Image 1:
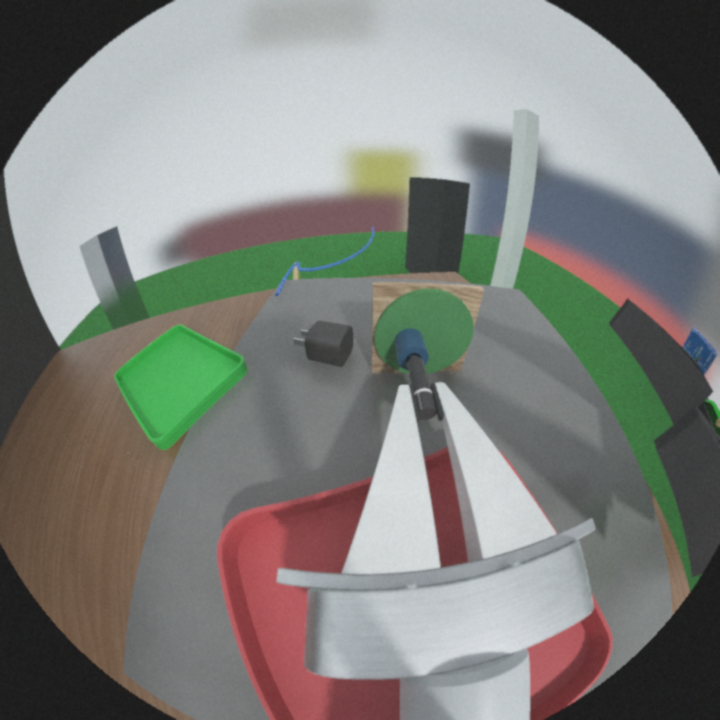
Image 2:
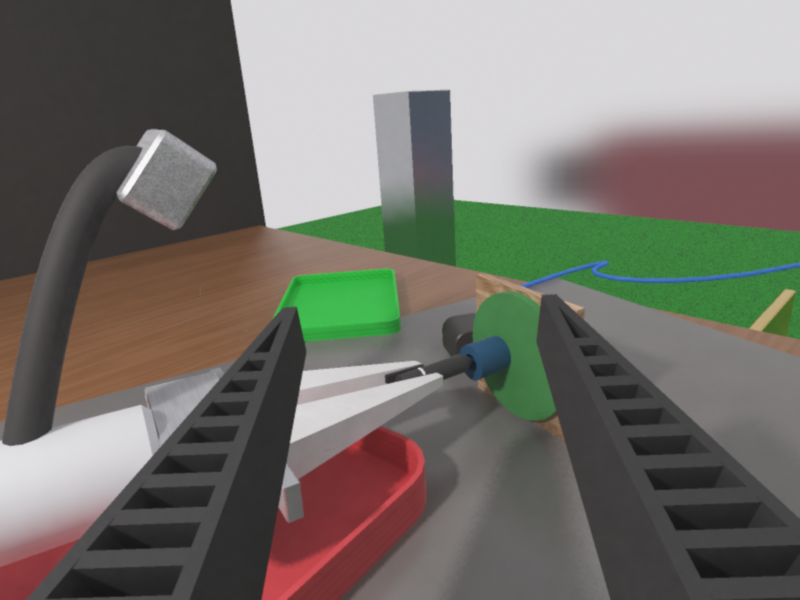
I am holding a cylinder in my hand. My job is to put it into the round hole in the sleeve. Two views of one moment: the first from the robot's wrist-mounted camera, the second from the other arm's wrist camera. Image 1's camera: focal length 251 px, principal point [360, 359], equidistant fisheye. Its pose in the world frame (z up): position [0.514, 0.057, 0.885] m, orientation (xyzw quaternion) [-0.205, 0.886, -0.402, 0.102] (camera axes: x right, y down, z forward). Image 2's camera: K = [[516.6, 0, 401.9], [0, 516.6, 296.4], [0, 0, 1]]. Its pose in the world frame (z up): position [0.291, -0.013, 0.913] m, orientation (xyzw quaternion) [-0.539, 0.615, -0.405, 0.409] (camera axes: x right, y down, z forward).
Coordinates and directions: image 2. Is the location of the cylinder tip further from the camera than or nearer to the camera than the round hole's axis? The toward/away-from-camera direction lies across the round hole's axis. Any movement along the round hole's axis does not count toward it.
Nearer
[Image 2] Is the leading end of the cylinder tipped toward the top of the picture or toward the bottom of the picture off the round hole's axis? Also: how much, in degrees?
0 degrees
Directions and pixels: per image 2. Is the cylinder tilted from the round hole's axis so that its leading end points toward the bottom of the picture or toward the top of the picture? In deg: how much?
0 degrees
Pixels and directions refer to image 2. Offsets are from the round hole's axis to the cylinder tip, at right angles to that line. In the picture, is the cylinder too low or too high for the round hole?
It's too high in the picture.
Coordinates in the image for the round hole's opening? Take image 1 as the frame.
[413, 359]
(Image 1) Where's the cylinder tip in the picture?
[414, 357]
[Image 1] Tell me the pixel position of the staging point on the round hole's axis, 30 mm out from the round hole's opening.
[421, 395]
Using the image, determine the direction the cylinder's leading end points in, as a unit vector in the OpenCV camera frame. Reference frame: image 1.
[0.00, -0.66, 0.76]
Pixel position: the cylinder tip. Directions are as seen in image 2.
[470, 360]
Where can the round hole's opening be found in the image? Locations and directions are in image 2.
[470, 363]
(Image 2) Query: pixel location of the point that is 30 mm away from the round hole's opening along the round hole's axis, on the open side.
[424, 379]
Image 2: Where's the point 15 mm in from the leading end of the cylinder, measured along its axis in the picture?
[447, 368]
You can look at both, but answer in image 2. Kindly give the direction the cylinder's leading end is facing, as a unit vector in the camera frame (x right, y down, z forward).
[0.85, -0.23, 0.47]
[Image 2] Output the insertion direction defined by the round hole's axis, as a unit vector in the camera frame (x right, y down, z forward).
[0.85, -0.23, 0.47]
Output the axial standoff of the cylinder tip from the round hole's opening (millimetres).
0.2
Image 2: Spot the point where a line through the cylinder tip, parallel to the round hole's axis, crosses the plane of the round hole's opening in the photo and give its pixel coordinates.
[470, 359]
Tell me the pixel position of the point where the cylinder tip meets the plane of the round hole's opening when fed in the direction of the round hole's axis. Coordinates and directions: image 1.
[413, 356]
